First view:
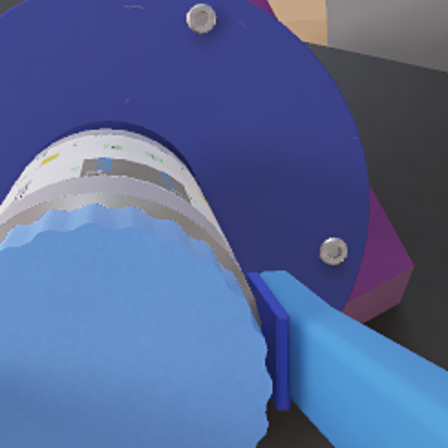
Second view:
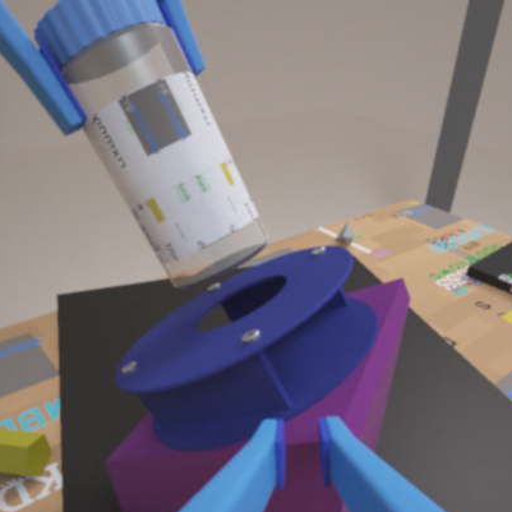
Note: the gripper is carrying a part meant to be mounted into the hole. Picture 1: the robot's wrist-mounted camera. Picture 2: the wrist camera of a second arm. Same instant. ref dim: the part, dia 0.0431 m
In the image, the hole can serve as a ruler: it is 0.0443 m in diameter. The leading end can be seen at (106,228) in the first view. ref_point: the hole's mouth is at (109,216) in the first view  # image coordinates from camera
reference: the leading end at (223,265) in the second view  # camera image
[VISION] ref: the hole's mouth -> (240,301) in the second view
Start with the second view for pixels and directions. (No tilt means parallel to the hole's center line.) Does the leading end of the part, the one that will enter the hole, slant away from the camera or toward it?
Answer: toward

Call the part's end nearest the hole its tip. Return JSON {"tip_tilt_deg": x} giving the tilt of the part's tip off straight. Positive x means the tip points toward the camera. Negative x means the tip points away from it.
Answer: {"tip_tilt_deg": 2}

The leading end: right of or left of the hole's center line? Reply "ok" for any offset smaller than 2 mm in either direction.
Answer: ok

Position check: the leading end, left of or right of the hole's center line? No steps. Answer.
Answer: right
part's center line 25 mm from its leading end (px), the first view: (104,256)
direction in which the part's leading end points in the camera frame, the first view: [0.04, -0.19, 0.98]
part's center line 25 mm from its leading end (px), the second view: (192,206)
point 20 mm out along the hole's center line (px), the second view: (216,259)
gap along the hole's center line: 16.6 mm
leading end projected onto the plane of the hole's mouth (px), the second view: (242,300)
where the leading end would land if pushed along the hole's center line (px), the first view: (104,213)
